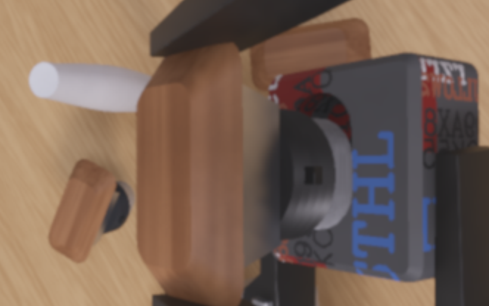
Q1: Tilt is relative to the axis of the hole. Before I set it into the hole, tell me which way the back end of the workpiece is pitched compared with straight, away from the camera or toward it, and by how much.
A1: Toward the camera by 5°
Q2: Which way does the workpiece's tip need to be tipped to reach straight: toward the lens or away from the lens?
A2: Toward the lens, by 5°.
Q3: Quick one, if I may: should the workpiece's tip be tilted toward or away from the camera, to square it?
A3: Toward
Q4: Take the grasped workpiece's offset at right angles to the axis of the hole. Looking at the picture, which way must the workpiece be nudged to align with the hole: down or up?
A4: Up
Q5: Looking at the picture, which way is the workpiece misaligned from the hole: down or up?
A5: Down
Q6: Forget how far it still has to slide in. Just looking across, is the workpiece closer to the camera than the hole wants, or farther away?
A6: closer
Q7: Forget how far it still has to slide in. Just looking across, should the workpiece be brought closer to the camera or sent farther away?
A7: farther away
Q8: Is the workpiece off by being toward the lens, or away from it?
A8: Toward the lens, 3 mm.
